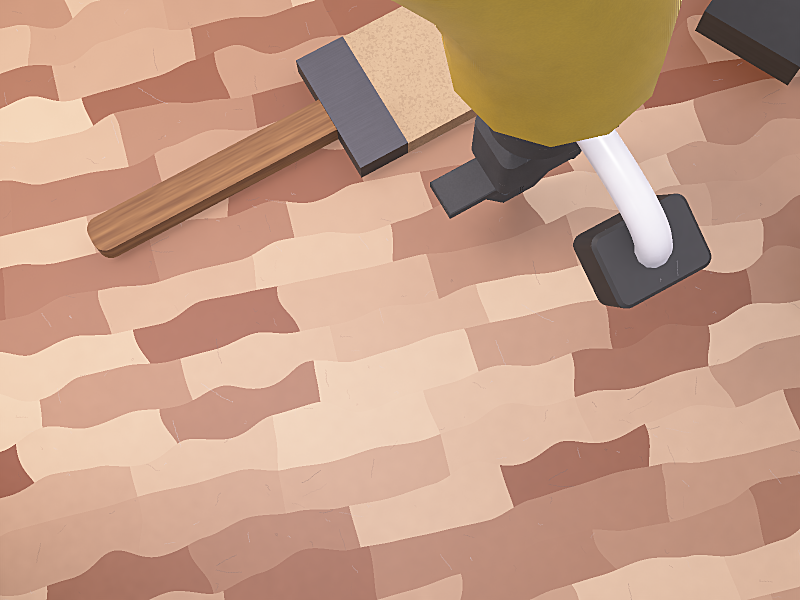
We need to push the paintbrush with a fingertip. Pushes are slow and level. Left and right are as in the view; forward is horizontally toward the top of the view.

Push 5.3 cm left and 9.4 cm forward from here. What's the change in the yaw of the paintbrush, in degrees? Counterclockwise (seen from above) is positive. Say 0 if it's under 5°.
29
